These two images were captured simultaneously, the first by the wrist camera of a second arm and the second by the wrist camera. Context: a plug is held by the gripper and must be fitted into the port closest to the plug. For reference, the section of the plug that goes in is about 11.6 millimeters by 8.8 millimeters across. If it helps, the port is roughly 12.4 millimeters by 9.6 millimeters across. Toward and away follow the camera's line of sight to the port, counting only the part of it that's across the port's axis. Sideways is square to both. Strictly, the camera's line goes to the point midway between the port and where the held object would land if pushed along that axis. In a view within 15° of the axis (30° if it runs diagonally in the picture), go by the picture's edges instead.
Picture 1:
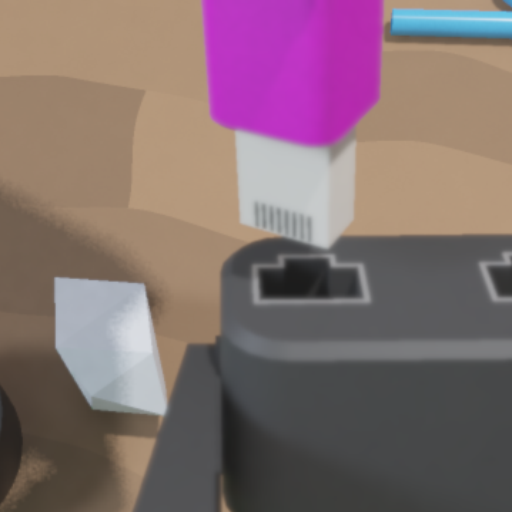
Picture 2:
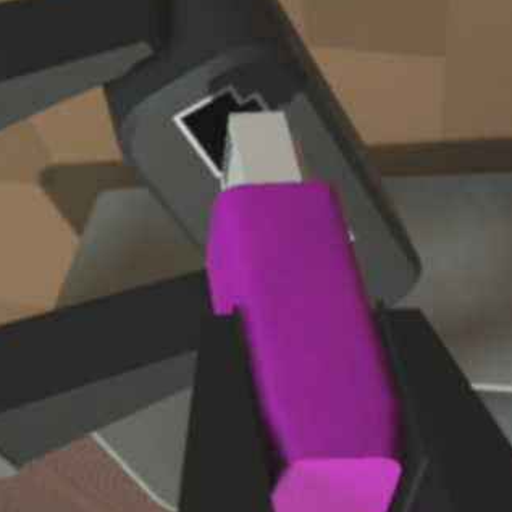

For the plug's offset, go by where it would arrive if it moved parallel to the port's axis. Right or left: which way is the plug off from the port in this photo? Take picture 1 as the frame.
It's off to the left.
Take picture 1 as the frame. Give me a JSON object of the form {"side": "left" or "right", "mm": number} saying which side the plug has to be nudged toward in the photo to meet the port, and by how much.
{"side": "right", "mm": 1.8}
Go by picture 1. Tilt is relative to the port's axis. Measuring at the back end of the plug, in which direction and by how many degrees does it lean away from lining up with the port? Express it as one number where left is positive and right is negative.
+2.3°
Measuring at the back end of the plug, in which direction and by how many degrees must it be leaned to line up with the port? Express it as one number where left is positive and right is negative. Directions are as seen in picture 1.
-2.3°
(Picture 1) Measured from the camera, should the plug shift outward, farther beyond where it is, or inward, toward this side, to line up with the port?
Inward
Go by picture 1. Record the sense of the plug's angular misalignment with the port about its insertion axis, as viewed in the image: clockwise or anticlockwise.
clockwise
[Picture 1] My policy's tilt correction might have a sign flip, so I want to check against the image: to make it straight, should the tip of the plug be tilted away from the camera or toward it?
The tip should be tilted toward the camera.
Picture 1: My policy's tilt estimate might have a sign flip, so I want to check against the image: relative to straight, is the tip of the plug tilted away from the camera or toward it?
The tip is tilted away from the camera.
